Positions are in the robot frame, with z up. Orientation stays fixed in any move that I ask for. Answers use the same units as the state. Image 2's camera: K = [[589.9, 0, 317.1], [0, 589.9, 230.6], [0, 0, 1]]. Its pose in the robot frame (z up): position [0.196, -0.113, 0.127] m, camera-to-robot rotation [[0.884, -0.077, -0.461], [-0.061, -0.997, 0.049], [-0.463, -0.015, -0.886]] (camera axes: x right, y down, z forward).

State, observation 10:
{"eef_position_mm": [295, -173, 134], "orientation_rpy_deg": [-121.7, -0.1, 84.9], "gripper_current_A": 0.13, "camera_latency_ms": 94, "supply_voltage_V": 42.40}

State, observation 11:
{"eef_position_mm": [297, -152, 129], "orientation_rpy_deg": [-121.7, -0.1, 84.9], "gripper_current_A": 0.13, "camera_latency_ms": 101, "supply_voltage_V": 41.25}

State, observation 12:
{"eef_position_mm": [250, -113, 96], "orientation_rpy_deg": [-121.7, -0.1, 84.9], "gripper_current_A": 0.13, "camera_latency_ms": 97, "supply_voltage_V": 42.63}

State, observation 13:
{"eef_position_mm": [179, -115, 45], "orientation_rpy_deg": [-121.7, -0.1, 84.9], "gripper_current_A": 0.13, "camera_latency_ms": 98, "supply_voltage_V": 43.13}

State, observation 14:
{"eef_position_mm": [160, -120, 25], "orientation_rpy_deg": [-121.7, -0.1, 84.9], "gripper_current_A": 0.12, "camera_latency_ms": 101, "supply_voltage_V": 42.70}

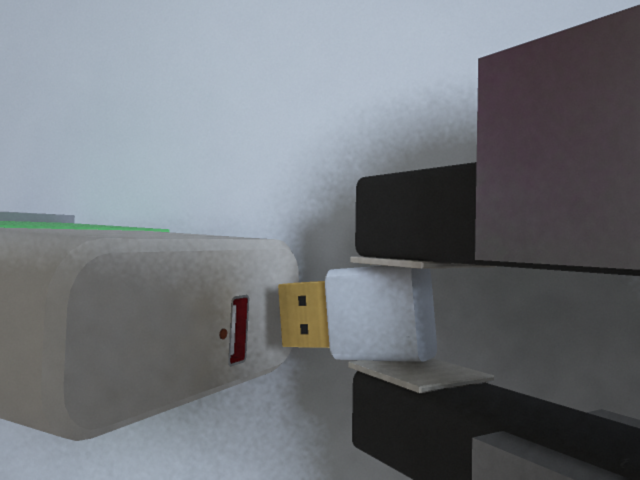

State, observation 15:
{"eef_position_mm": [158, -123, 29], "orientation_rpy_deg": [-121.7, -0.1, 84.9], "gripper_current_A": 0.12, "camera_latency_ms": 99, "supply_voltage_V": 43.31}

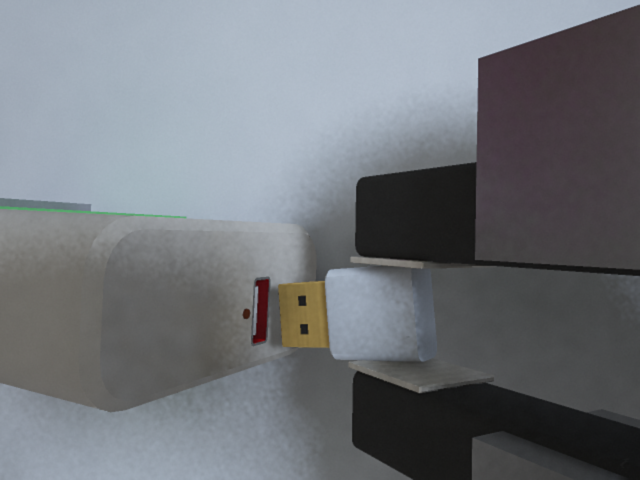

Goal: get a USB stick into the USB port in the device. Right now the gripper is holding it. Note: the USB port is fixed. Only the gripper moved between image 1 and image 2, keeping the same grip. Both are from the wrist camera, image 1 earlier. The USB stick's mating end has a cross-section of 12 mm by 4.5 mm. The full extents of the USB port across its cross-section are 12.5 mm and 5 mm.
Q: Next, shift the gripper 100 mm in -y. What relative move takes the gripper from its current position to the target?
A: [0, -100, 0]

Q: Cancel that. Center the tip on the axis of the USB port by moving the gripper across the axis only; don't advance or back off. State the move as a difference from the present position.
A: [0, 0, 0]
